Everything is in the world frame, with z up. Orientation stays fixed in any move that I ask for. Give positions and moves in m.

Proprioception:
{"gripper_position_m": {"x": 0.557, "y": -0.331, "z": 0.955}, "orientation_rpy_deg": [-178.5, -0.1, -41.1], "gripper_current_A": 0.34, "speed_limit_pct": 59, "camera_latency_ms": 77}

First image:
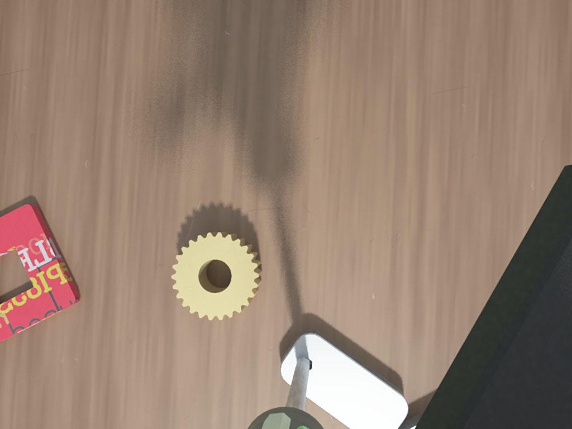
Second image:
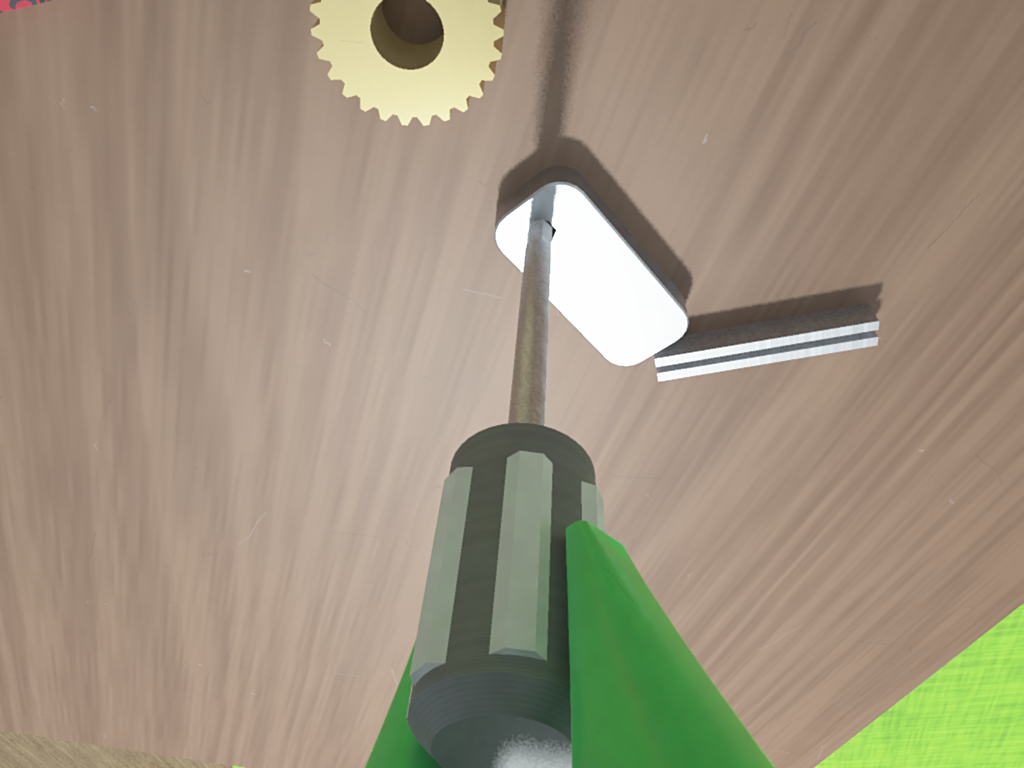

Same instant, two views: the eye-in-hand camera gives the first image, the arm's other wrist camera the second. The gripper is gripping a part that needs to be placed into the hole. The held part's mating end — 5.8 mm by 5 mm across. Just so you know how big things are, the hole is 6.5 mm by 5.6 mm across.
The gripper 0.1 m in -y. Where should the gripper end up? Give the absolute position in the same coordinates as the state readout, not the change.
{"x": 0.557, "y": -0.431, "z": 0.955}
